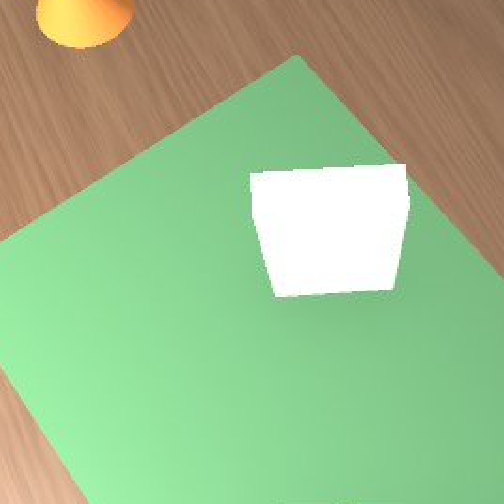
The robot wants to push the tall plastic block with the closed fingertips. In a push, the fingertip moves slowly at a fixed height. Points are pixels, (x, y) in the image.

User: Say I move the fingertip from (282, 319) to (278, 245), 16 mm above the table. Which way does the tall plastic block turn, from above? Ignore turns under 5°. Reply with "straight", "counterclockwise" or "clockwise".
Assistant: clockwise

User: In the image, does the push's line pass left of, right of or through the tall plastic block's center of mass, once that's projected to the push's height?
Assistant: Left of it

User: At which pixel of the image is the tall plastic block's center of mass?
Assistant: (331, 239)

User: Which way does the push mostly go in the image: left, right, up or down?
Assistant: up
